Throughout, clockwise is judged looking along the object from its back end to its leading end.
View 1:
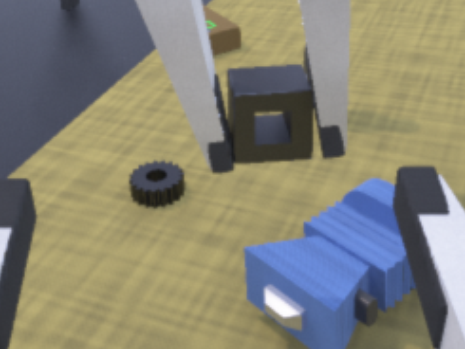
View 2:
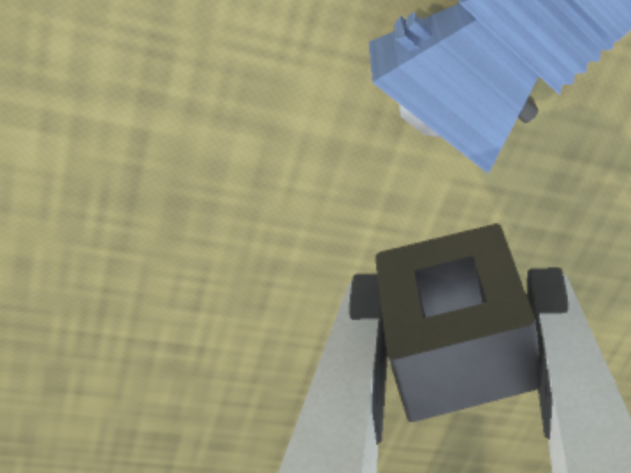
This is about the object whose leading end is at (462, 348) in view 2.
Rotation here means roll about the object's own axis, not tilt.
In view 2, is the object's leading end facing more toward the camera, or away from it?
away

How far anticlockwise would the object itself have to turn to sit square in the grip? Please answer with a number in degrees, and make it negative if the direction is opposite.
-10

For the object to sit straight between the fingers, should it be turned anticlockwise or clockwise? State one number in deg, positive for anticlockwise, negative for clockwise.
-10
